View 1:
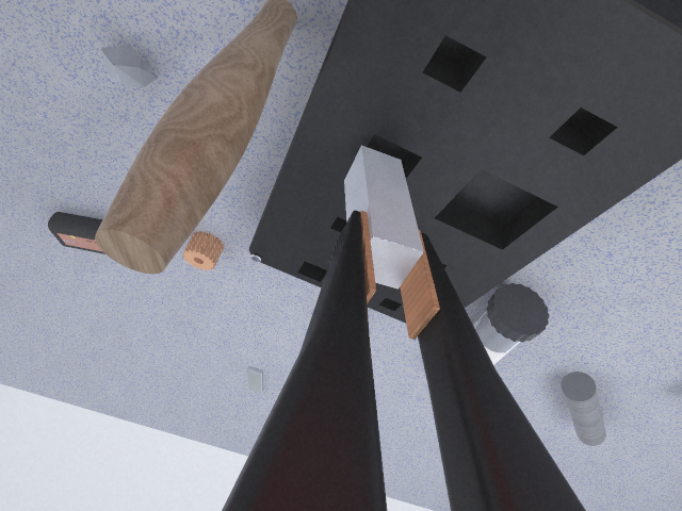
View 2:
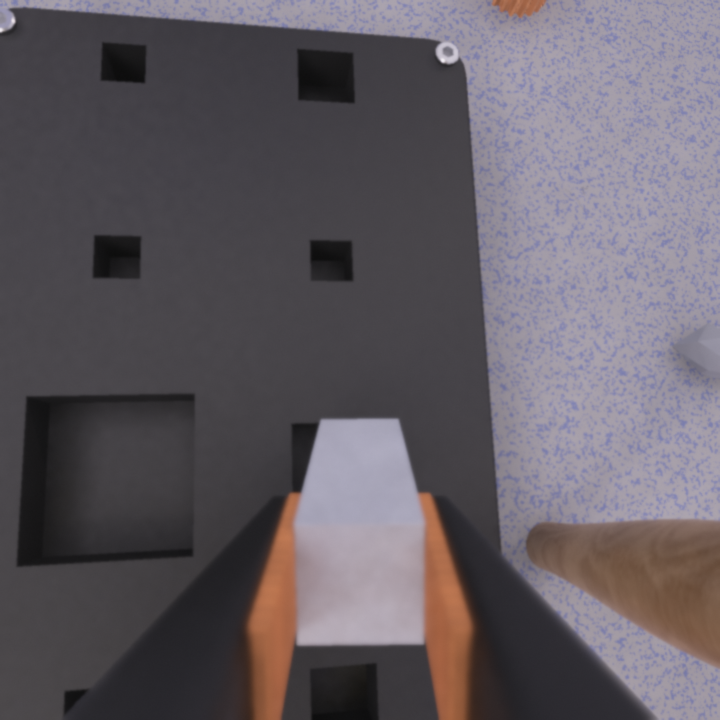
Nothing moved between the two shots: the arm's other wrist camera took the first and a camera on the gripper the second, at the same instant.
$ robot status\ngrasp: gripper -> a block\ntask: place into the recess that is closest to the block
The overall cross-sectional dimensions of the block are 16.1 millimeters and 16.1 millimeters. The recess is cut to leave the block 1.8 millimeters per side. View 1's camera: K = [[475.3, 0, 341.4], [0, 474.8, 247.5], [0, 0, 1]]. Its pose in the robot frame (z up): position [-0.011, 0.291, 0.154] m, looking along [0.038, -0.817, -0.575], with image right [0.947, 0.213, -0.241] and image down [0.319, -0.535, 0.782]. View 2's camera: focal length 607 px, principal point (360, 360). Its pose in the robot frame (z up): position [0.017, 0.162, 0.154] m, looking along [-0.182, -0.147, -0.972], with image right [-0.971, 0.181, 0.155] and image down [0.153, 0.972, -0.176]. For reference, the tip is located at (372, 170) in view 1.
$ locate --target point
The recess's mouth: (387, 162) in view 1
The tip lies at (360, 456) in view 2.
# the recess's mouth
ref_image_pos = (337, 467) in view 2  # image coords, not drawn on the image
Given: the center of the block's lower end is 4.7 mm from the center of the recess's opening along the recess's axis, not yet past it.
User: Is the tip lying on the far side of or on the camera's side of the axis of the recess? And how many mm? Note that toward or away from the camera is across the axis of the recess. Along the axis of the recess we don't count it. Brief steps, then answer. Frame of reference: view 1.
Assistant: Tip at (372, 170), recess at (387, 162)
Gap along the axis ≈ 4.7 mm
Pushed straight in, it lands at (374, 161)
Its miss has a component of 2.3 px away from the camera
Scale that way ≈ 1.92 px/mm
Offset = 2.3 / 1.92 = 1.2 mm
=> 1.2 mm to the far side

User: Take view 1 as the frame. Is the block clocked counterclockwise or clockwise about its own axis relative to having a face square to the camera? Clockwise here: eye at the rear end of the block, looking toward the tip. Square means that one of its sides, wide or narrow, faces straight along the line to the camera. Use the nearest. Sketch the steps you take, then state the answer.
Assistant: Across its tip, its midline runs from (352, 163) to (391, 177)
Square to the camera, that would run from (351, 173) to (393, 166)
So it's rolled about 32° clockwise
=> Clockwise

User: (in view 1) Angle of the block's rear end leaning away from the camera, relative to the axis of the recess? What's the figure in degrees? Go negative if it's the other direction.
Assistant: -16

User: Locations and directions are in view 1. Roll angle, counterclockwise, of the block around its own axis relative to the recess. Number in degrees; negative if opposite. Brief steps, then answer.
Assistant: Across its tip, its midline runs from (352, 163) to (391, 177)
Matched to the recess, that would run from (352, 163) to (391, 177)
So it's rolled about 0°
=> 0

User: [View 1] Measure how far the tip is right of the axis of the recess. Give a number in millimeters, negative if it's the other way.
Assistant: -4.6

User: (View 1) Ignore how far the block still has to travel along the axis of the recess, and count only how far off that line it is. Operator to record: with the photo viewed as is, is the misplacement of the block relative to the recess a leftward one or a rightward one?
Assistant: Leftward
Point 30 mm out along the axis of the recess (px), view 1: (370, 221)
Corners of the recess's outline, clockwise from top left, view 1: (374, 134), (422, 157), (398, 188), (354, 167)
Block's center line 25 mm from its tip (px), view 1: (377, 208)
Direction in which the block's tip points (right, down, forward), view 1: [-0.03, -0.64, 0.77]
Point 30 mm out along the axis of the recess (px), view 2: (358, 467)
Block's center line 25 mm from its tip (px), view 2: (360, 500)
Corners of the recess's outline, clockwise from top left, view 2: (291, 423), (380, 421), (384, 512), (292, 517)
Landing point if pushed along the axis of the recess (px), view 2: (356, 456)
